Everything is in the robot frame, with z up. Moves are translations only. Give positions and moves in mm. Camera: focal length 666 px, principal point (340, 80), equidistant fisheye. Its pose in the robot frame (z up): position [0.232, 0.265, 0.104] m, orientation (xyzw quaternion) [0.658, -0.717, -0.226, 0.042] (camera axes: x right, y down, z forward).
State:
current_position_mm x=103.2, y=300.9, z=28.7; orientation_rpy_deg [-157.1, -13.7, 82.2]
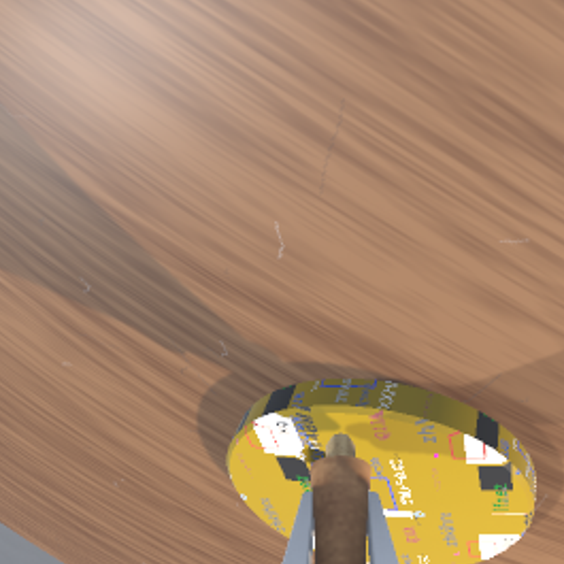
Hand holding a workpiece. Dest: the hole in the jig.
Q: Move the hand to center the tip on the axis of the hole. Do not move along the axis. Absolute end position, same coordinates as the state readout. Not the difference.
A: x=89.9, y=309.9, z=28.7
